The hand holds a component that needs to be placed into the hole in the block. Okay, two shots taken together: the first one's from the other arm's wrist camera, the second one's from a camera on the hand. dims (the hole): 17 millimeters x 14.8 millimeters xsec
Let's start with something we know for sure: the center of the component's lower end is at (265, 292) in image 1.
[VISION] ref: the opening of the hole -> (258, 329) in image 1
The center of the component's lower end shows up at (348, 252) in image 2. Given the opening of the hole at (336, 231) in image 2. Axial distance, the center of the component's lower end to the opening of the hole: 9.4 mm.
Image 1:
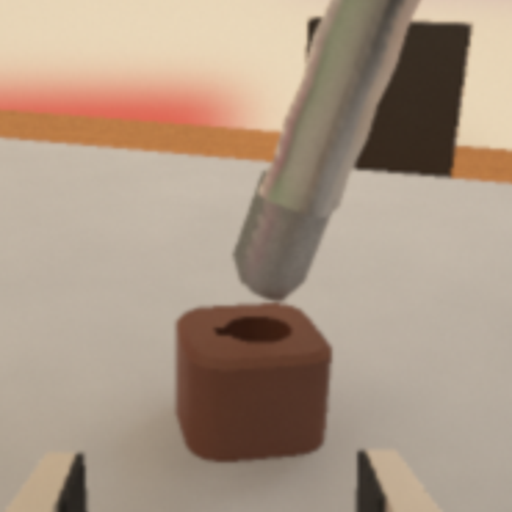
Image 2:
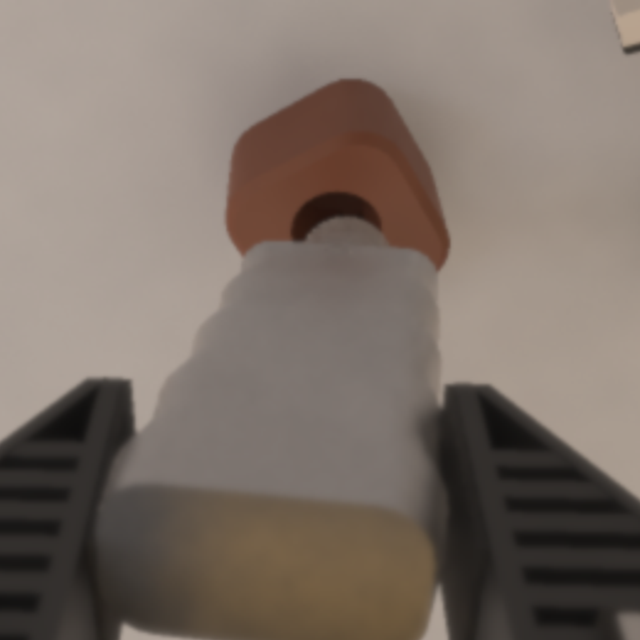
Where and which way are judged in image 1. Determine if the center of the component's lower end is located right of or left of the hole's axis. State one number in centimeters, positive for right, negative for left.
0.12
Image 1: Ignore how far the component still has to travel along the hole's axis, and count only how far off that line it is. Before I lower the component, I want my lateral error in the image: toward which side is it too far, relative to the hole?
The right.
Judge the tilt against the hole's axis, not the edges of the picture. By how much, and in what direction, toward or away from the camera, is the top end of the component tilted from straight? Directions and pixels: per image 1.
3.3° away from the camera
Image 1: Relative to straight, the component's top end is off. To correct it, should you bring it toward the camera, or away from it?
toward
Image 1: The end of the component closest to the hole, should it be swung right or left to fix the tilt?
It should be swung right.
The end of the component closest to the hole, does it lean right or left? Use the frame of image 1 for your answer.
It leans left.
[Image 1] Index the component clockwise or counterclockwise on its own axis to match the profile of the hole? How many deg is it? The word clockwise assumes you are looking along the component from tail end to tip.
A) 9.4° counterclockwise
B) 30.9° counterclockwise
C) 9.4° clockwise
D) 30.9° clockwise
B
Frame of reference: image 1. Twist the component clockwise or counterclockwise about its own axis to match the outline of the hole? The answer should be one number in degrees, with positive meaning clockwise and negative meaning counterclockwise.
-30.9
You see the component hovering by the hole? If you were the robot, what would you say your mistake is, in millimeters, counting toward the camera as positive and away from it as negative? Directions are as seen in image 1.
+1.8 mm
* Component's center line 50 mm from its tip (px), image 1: (354, 57)
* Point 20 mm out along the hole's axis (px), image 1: (261, 241)
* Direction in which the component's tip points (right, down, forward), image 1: [-0.32, 0.88, 0.35]
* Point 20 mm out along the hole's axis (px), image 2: (342, 300)
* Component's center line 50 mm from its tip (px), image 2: (314, 375)
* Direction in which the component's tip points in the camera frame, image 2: [0.17, -0.28, 0.95]
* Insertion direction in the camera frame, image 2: [0.03, -0.53, 0.85]
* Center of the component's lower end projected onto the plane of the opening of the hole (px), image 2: (345, 222)
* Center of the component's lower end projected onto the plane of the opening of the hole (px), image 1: (263, 332)
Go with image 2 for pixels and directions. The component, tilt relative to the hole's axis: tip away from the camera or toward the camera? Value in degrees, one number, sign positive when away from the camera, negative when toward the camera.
16.6
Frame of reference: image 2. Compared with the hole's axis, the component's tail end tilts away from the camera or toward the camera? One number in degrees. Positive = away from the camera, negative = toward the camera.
-16.6
